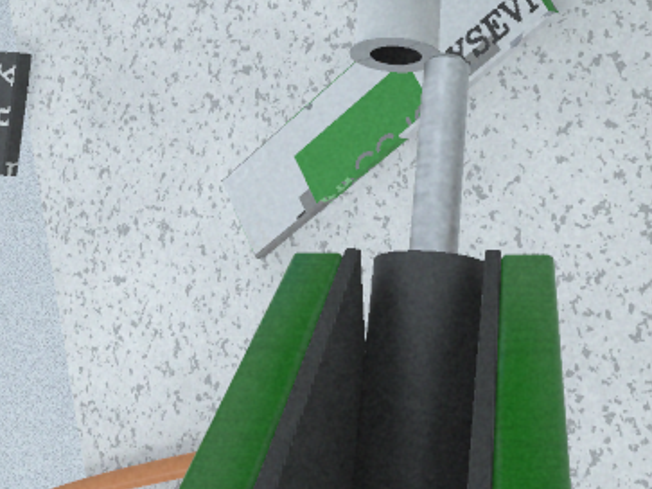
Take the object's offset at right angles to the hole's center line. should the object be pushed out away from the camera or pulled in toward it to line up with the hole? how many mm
pushed out away from the camera, 2.6 mm
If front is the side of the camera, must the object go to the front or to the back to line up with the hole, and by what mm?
To the back, 2.6 mm.
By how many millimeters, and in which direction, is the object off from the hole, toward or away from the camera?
2.6 mm toward the camera
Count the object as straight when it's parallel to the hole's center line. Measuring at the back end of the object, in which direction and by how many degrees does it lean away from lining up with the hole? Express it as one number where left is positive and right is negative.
+2°
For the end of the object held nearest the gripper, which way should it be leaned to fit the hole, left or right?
right
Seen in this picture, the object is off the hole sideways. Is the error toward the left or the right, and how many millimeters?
Toward the right, 4.6 mm
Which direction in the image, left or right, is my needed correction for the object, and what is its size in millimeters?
Left, 4.6 mm
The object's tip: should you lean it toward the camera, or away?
toward
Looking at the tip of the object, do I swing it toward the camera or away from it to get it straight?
Toward
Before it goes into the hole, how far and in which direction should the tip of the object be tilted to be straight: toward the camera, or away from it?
2° toward the camera
